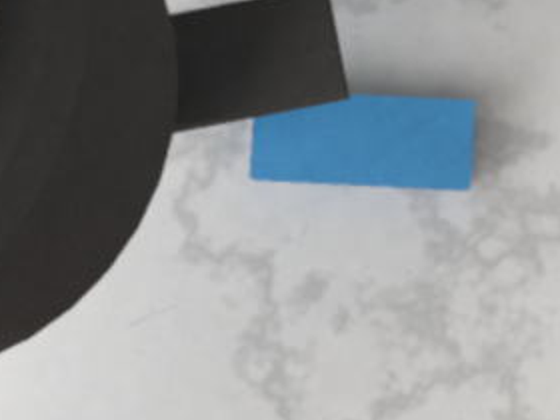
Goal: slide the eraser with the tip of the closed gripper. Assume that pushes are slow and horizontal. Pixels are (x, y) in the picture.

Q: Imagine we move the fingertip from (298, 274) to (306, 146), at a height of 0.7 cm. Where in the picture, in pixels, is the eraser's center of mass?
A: (362, 141)

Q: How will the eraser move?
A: It slides, and turns clockwise by about 25° (seen from above).
